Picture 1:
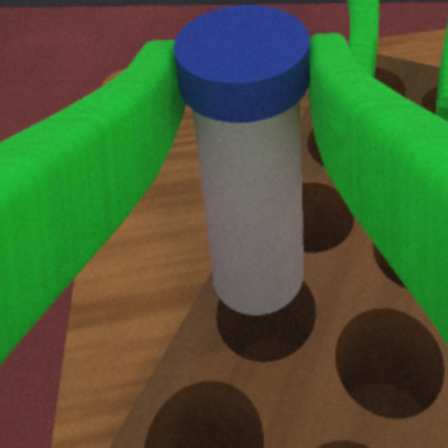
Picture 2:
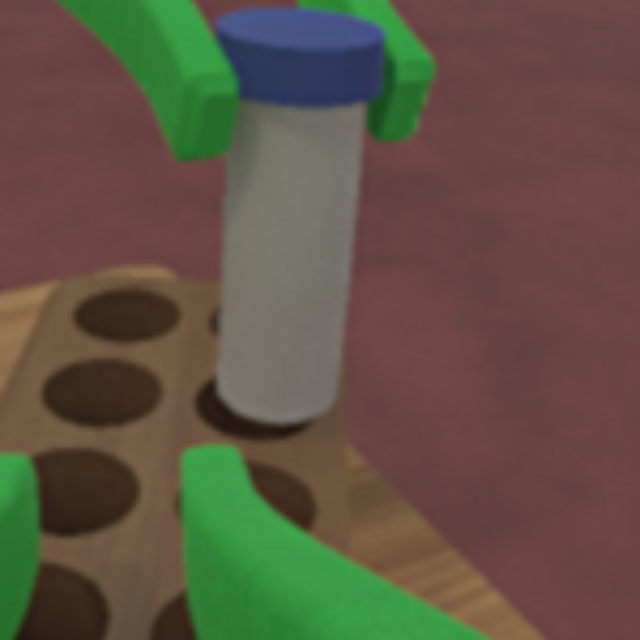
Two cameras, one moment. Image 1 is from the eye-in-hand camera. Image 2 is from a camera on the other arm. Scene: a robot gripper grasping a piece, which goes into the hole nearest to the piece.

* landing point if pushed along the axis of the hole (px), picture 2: (274, 417)
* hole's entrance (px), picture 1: (266, 310)
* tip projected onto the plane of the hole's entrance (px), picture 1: (259, 290)
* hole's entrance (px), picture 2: (256, 403)
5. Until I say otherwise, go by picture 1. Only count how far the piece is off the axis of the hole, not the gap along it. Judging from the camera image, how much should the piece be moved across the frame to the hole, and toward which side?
1.2 mm toward the right
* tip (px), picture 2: (276, 391)
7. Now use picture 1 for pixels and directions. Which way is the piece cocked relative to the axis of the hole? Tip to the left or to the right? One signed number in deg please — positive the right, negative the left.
0
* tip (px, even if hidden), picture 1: (258, 274)
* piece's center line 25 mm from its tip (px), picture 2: (286, 268)
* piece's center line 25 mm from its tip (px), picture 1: (253, 197)
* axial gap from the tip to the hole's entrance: 5.8 mm
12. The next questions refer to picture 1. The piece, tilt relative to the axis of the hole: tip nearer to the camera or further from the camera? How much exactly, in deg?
0°
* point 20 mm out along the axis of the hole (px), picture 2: (262, 310)
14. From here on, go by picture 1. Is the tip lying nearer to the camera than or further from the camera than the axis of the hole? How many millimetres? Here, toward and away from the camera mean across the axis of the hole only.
further, 5.3 mm
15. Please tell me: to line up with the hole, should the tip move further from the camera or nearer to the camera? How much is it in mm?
nearer, 5.3 mm
